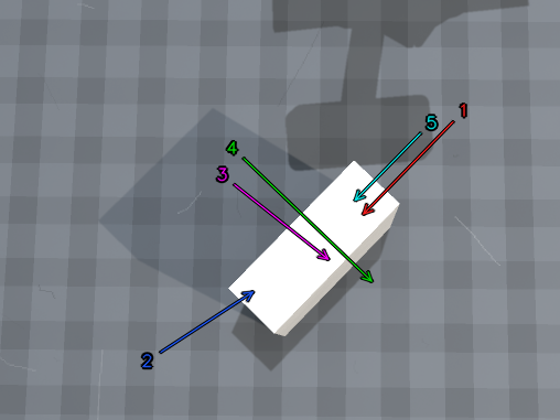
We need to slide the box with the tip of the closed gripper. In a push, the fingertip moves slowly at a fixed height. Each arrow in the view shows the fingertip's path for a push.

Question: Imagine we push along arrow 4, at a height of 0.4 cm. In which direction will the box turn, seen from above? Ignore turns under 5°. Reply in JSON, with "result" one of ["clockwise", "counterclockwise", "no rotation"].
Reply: {"result": "clockwise"}
